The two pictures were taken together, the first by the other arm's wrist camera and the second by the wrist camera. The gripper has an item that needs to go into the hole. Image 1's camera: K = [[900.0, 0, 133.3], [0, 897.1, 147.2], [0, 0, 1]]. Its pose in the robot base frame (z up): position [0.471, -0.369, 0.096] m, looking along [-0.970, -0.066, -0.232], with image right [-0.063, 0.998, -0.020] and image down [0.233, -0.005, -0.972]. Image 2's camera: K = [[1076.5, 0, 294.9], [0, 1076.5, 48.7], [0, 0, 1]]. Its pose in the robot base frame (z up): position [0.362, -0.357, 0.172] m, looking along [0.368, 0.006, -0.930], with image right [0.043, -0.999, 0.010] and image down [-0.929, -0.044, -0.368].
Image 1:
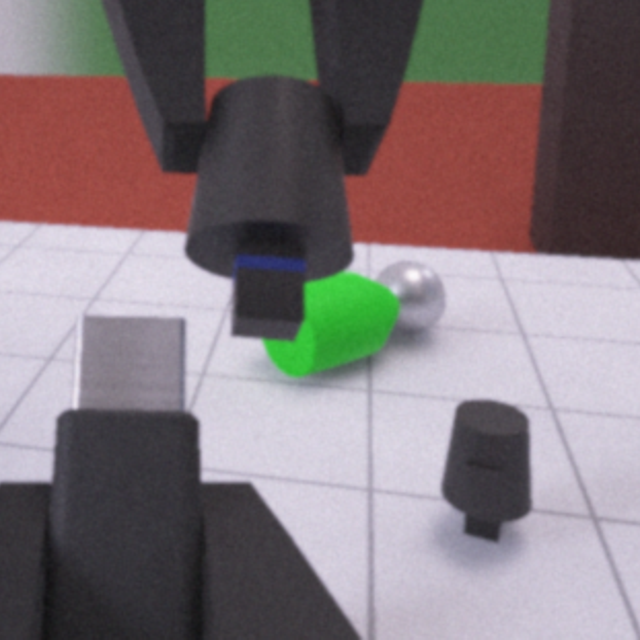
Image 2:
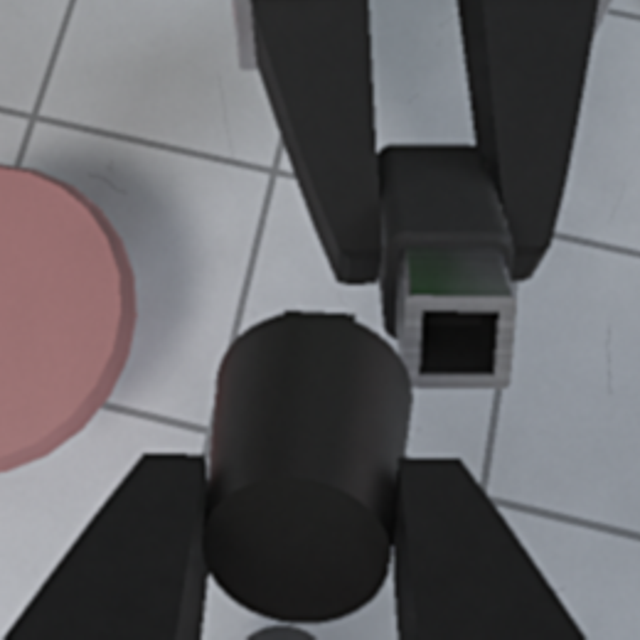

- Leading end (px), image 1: (266, 330)
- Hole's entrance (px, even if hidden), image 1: (132, 332)
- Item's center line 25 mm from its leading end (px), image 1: (270, 139)
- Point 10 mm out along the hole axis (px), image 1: (134, 250)
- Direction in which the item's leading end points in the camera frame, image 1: [-0.09, 0.87, -0.48]
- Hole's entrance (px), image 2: (458, 343)
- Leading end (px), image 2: (319, 340)
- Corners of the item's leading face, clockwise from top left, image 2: (284, 308), (355, 312), (354, 371), (284, 367)
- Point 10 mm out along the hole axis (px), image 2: (470, 403)
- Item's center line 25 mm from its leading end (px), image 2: (300, 512)
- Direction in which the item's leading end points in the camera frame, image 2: [0.09, -0.35, 0.93]
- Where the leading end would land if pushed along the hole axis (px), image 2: (319, 338)
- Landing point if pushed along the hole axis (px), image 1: (266, 333)
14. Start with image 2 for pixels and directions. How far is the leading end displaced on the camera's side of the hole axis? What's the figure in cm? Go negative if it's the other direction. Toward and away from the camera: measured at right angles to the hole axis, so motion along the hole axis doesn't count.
0.2
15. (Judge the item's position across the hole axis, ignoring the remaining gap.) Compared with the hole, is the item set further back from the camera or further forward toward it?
Further forward
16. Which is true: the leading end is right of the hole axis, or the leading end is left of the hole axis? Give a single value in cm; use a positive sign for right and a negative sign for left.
-1.5
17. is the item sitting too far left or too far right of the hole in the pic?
too far left
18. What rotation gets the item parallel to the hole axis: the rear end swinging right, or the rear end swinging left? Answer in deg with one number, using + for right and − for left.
3.9
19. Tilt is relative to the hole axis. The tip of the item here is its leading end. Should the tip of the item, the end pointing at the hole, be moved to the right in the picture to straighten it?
No
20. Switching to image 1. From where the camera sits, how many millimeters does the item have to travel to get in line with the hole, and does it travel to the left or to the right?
15 mm, to the left
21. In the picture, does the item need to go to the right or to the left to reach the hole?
It needs to go to the left.
